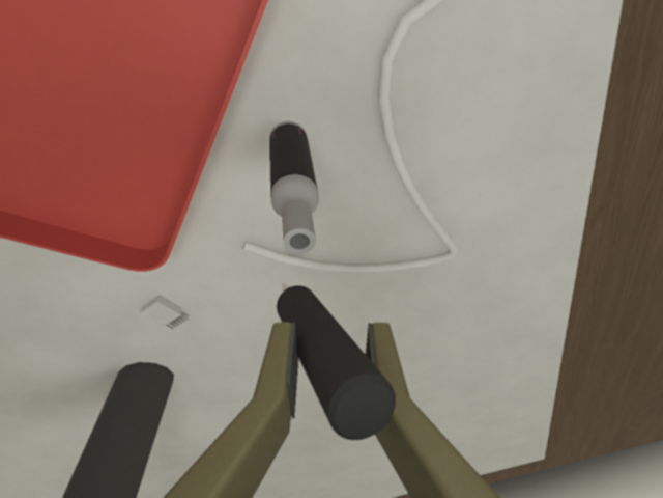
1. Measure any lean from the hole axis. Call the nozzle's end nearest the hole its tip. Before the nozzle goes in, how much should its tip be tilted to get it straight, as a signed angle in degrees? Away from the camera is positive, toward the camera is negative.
-29°
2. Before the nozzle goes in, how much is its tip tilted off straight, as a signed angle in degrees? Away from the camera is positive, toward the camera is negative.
+29°
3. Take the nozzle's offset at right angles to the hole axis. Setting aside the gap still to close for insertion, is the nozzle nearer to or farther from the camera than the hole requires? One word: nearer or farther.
nearer
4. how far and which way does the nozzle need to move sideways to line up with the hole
7.5 mm right
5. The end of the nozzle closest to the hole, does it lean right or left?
It leans left.
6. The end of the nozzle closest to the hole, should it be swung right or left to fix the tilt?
It should be swung right.
